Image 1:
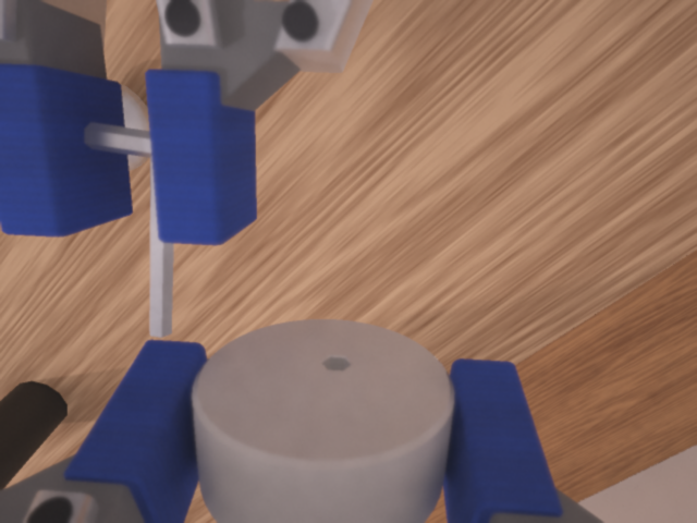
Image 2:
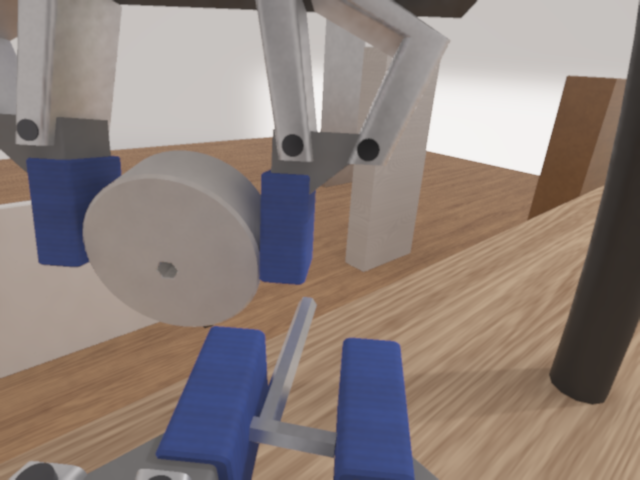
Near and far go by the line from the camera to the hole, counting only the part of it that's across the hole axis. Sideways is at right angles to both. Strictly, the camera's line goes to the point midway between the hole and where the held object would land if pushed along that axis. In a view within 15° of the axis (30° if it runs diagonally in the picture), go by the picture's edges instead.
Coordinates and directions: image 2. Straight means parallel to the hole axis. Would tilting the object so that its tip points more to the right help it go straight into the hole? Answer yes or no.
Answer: no
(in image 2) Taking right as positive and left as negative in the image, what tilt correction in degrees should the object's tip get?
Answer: -6°
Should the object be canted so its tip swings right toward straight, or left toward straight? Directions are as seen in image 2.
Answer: Left
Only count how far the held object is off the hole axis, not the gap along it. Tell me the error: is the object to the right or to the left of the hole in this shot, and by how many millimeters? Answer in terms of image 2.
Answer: To the right, 33 millimeters
